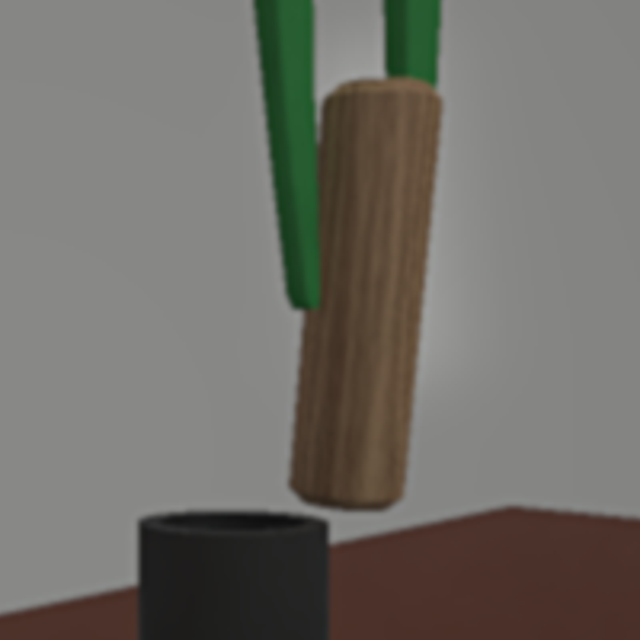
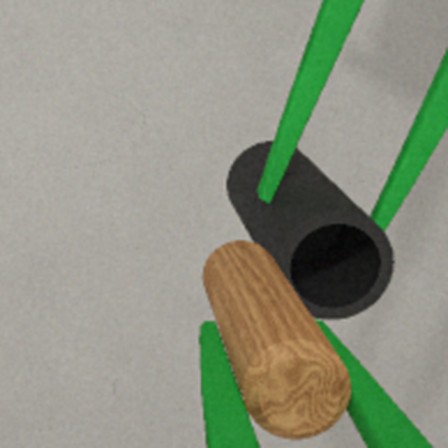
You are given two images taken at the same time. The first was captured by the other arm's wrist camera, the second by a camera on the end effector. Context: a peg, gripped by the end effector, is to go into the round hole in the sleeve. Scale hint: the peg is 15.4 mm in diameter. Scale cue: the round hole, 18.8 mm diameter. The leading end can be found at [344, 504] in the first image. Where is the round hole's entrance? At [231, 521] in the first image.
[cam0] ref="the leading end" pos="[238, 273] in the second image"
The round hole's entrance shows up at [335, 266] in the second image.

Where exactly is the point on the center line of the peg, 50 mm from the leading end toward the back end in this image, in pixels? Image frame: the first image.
[378, 133]
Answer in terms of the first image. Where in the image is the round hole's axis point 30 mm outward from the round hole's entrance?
[231, 288]
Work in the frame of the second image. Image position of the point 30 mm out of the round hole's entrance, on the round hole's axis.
[387, 332]
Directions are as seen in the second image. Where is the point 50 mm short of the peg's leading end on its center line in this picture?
[290, 377]
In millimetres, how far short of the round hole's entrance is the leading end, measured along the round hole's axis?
1 mm
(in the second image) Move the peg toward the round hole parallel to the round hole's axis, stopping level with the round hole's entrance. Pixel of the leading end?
[237, 272]
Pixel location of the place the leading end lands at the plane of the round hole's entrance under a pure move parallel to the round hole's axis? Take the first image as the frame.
[344, 509]
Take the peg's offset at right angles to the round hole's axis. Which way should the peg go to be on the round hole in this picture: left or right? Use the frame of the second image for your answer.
right
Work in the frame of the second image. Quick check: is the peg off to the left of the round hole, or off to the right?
It's off to the left.
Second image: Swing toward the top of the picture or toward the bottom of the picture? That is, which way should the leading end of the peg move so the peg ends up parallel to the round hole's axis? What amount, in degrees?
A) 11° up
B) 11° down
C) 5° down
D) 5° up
D
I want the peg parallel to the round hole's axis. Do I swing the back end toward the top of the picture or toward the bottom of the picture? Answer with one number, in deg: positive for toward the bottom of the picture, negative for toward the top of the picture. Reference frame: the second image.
5
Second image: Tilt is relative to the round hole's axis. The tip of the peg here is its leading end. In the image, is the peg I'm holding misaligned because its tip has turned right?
Yes
